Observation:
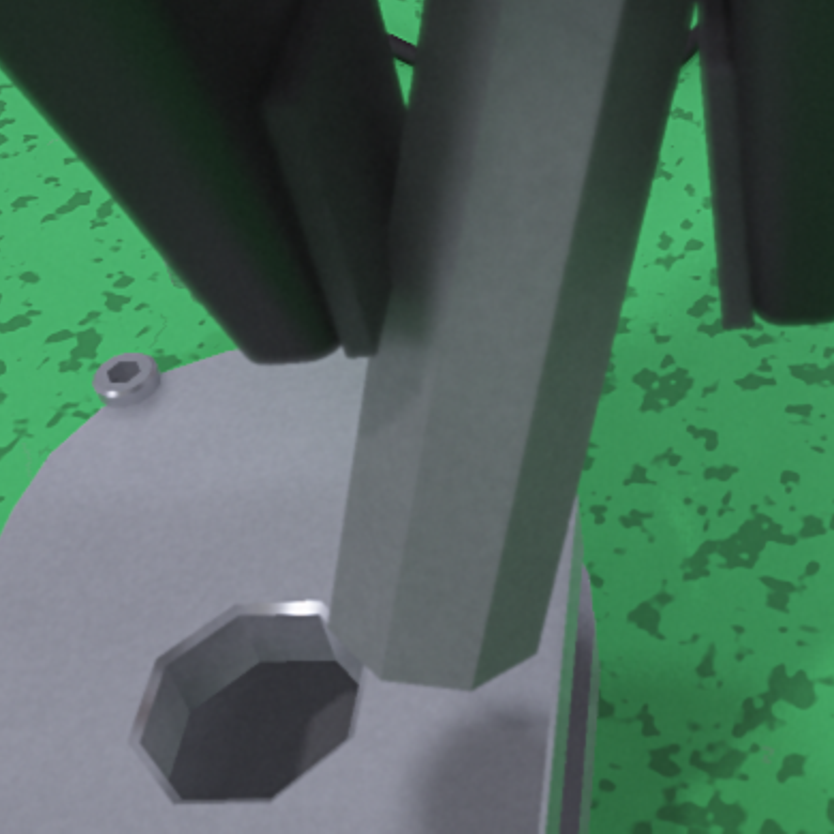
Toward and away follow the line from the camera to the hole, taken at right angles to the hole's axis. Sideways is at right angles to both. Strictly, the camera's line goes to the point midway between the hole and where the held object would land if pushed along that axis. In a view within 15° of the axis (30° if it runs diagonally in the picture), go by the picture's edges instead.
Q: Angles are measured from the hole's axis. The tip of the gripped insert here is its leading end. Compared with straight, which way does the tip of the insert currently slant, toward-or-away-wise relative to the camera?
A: Toward the camera

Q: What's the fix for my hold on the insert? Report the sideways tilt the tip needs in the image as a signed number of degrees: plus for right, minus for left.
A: 20°

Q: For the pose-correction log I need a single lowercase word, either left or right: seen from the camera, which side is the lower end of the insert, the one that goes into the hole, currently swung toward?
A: left

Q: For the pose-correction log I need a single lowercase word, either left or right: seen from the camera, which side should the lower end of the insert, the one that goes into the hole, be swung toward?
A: right

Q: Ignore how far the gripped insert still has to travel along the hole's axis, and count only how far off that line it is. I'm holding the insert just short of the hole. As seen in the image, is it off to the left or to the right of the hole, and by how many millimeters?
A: To the right, 13.5 mm

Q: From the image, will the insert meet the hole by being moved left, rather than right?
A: Yes

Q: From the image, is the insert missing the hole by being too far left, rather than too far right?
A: No

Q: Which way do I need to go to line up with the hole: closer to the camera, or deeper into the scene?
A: Deeper into the scene.

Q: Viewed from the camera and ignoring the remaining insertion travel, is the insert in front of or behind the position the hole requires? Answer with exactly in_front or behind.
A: in_front

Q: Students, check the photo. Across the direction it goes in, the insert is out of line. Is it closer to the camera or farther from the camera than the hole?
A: Closer
